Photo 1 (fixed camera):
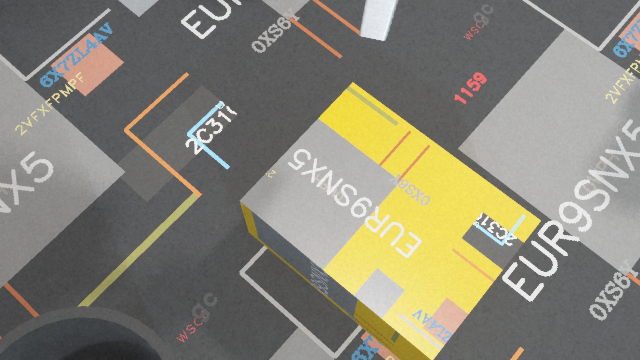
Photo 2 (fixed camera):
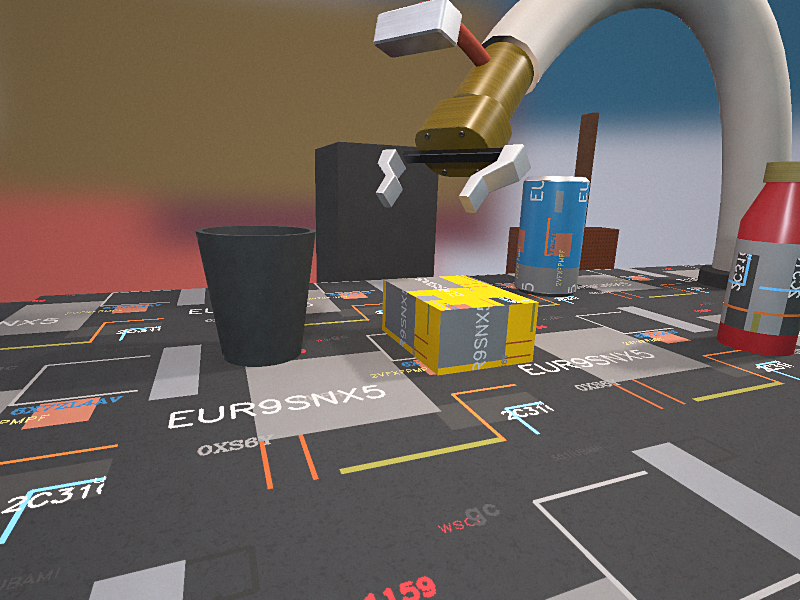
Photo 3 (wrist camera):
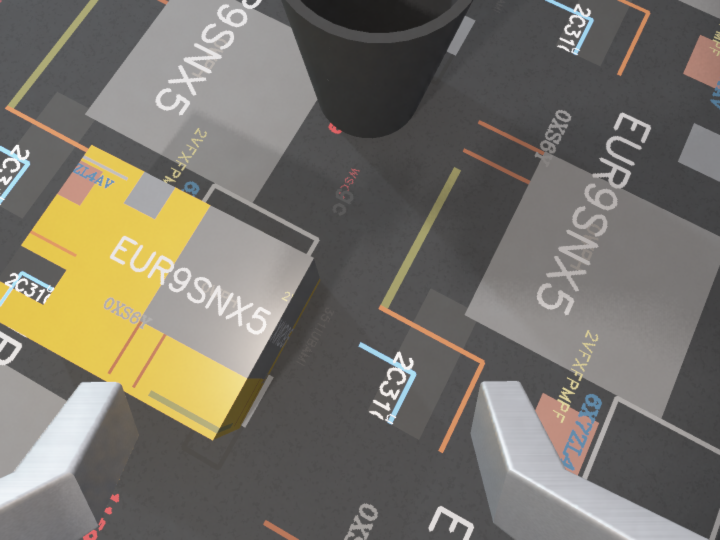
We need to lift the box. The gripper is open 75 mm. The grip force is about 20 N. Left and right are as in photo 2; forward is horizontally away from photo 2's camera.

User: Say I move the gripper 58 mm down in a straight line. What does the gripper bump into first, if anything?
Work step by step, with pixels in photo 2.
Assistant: Path of the gripper's tip: (422, 202) to (419, 273)
Height above the table: 96 mm to 37 mm
After 51 mm, a finger hits the box at (463, 277).
Answer: The box
